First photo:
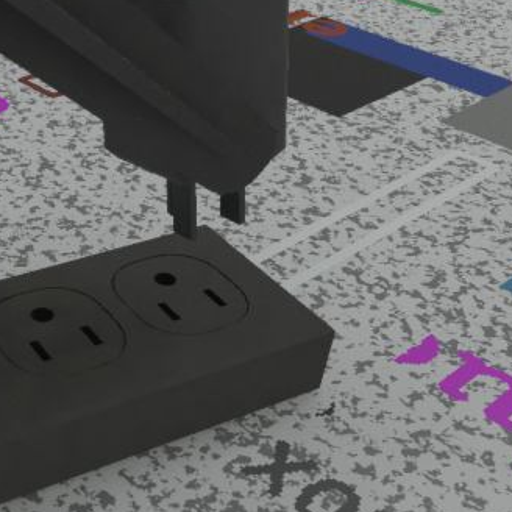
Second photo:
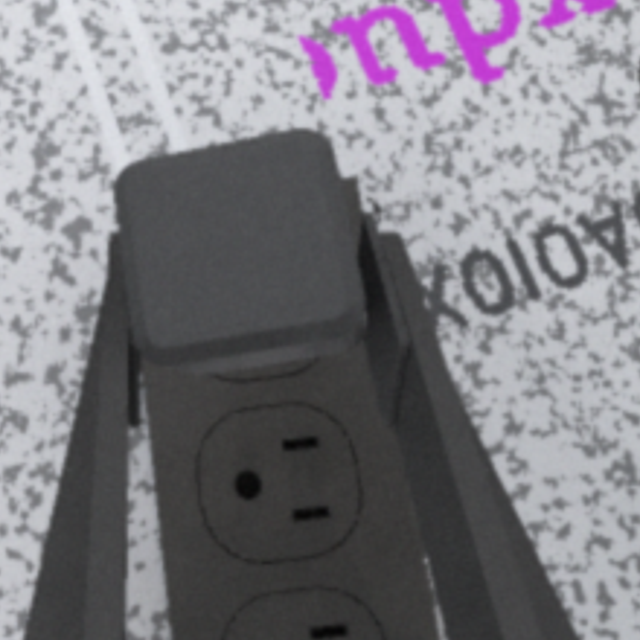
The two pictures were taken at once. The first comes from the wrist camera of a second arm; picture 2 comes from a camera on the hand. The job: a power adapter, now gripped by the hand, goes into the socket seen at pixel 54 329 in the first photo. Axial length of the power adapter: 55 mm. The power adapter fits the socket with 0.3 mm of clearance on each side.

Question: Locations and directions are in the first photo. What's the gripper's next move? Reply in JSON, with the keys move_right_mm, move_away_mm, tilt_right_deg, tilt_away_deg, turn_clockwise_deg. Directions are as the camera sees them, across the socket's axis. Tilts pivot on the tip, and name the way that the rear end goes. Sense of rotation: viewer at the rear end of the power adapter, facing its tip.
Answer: {"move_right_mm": -27.7, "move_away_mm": -18.5, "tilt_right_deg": 9, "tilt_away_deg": -8, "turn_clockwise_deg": 2}
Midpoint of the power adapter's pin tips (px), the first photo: [194, 221]
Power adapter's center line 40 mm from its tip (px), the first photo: [189, 40]
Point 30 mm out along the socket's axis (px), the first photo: [62, 214]
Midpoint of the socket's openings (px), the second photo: [278, 481]
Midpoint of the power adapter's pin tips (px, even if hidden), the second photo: [270, 287]
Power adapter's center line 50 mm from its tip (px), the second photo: [236, 248]
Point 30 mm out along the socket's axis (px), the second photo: [299, 480]
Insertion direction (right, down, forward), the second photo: [0.01, 0.31, 0.95]
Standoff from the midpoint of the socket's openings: 0.0203 m
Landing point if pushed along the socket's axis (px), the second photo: [259, 306]
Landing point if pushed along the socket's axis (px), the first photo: [182, 294]
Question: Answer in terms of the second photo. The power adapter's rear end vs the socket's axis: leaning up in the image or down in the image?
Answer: Down
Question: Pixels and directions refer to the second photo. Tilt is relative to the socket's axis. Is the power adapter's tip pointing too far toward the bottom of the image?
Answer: No
